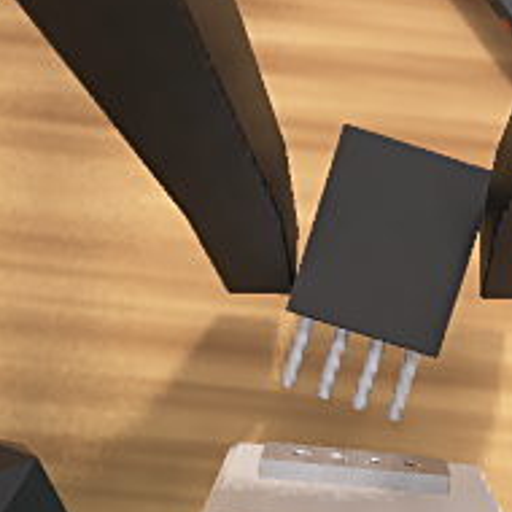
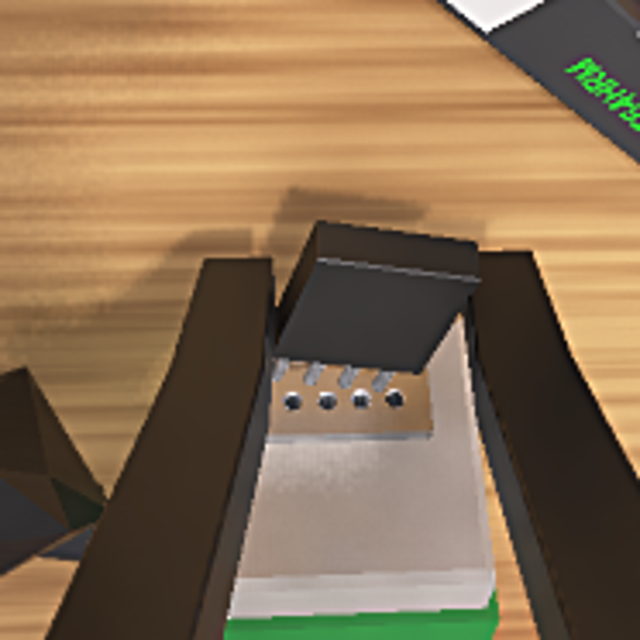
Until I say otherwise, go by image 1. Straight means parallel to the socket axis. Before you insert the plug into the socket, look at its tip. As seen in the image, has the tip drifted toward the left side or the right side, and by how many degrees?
The left side, 11.8 degrees
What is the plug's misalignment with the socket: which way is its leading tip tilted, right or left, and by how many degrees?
Left, 11.8 degrees
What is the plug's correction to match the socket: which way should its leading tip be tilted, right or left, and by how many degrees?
Right, 11.8 degrees
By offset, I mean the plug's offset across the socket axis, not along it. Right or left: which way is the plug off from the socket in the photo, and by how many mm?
Left, 3 mm
